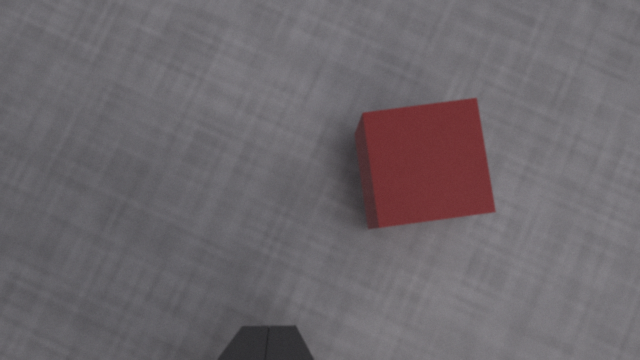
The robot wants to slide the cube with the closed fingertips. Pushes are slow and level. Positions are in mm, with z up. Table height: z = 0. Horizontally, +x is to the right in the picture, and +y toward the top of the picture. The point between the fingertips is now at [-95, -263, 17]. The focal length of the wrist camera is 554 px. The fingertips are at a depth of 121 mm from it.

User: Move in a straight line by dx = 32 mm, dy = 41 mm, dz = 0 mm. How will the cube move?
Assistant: It slides along with almost no turn.
